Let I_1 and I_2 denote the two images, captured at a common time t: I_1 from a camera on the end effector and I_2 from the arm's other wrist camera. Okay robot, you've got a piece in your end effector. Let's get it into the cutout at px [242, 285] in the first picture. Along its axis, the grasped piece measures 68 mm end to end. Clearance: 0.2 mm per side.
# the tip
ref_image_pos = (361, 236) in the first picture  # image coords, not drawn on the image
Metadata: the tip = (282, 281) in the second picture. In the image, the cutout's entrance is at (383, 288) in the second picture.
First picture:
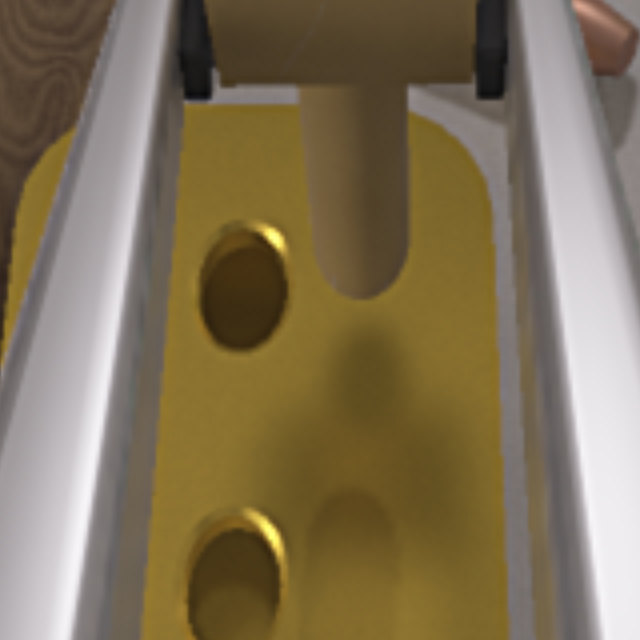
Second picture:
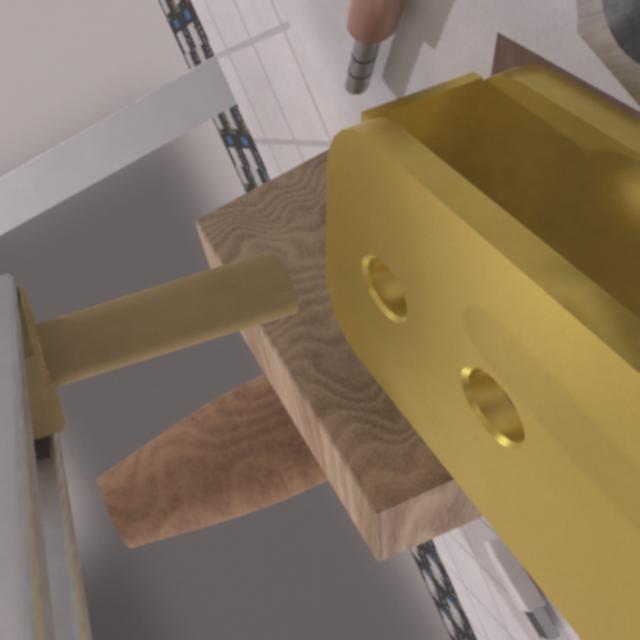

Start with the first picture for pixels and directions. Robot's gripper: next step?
Swing the piece's tail end 4 deg nearer to the camera, pivoting on its tip. Move the piece 1.4 cm to the left and 0.5 cm further from the camera. Then slide it straight in.
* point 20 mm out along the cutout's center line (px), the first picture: (229, 216)
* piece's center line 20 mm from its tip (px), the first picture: (356, 142)
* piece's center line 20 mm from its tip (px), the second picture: (178, 313)
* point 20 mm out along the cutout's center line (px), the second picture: (289, 321)
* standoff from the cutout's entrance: 2.3 cm
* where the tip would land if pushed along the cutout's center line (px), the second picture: (398, 240)
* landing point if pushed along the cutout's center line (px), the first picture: (364, 313)
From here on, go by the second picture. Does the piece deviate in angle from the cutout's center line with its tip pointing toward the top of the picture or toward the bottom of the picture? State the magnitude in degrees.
2 deg down
